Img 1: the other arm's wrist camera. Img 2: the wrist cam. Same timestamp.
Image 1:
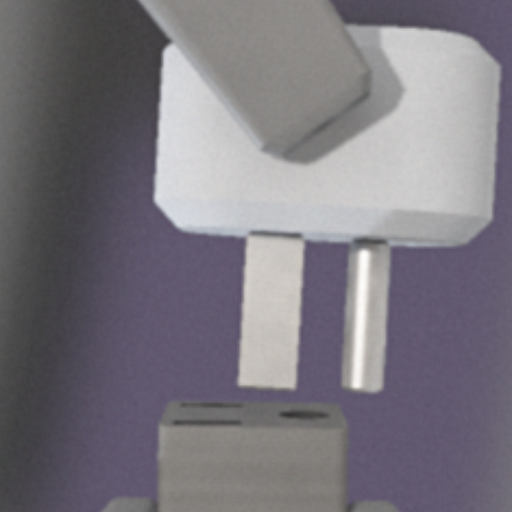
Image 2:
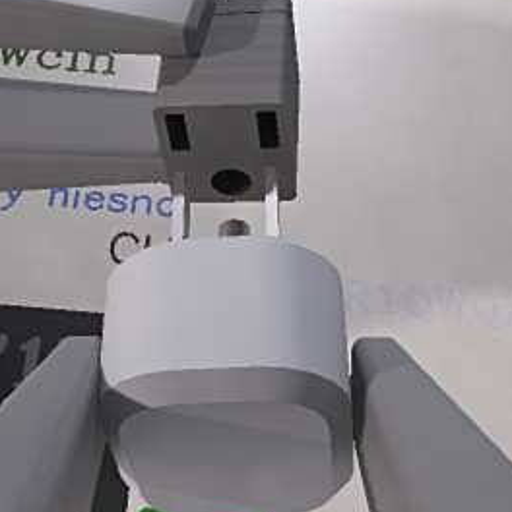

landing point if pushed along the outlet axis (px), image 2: [231, 185]
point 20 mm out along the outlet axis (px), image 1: [255, 242]
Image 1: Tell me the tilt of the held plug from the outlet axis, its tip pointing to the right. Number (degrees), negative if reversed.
-2.6
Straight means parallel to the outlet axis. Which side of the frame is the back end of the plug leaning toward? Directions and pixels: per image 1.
Right
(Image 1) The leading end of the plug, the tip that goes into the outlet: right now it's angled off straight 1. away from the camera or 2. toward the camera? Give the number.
2
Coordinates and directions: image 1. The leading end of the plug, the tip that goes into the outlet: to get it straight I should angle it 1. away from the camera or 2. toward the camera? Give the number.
1
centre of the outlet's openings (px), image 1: [253, 414]
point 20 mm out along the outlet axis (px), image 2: [216, 270]
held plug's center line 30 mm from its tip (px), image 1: [326, 131]
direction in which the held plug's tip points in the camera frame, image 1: [-0.06, 1.00, -0.02]
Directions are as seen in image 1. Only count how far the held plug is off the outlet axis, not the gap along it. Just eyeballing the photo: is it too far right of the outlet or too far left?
It's too far right.
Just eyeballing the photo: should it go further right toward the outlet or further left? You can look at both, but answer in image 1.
It should go further left.
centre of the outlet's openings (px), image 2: [226, 155]
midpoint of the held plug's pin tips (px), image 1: [311, 387]
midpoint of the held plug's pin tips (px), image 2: [230, 202]
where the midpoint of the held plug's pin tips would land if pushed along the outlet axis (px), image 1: [310, 414]
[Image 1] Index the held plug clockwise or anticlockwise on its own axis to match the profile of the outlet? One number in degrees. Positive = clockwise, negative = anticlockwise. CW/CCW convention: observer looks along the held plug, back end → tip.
-1.0
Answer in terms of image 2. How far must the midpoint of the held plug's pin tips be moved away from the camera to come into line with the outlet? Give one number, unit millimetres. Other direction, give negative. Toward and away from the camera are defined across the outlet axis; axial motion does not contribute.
-6.6
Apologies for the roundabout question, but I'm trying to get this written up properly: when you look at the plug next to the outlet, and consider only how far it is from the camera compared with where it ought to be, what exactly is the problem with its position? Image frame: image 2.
It's too far from the camera
